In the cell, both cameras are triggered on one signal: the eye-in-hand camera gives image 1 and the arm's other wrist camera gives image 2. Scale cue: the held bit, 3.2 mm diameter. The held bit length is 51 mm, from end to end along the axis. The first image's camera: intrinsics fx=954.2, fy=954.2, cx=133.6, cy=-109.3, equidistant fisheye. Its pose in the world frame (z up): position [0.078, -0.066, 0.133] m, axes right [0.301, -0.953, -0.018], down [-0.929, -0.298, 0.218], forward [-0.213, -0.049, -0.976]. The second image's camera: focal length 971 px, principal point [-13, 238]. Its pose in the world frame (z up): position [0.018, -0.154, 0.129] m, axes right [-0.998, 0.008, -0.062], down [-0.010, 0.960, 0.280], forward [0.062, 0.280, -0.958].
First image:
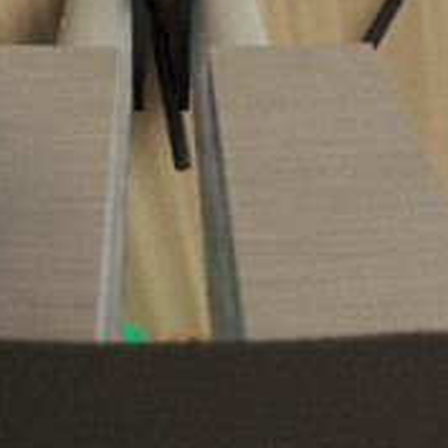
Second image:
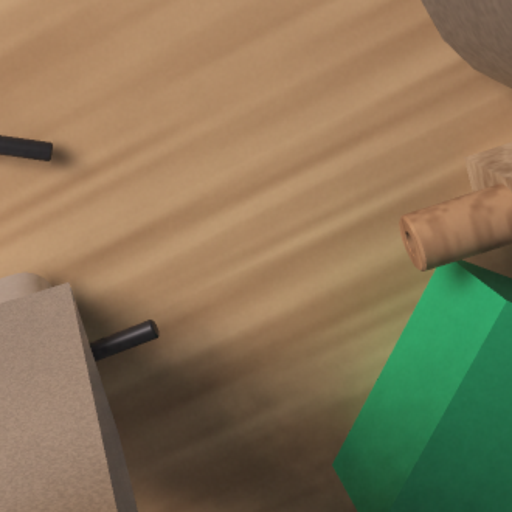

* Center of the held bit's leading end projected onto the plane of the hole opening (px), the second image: [411, 246]
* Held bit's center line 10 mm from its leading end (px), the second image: [99, 349]
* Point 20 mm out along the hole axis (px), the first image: [187, 261]
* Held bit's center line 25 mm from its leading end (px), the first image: [159, 34]
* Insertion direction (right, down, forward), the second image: [0.93, -0.32, -0.15]
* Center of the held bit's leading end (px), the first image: [183, 169]
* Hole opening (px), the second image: [410, 244]
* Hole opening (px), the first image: [189, 342]
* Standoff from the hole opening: 40.6 mm
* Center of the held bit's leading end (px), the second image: [155, 328]
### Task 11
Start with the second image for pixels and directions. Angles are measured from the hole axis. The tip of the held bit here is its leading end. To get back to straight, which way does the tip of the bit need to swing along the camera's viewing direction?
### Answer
Away from the camera
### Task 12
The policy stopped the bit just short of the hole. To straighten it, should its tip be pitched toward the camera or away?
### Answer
Its tip should be pitched away from the camera.
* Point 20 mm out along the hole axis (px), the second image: [282, 285]
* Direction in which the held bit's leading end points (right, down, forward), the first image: [0.18, 0.98, 0.03]
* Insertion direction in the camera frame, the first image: [0.04, 0.98, 0.22]
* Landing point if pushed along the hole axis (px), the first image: [187, 343]
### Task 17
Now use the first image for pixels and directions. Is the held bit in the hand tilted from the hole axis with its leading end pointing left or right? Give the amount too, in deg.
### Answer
Right, 8.1 degrees
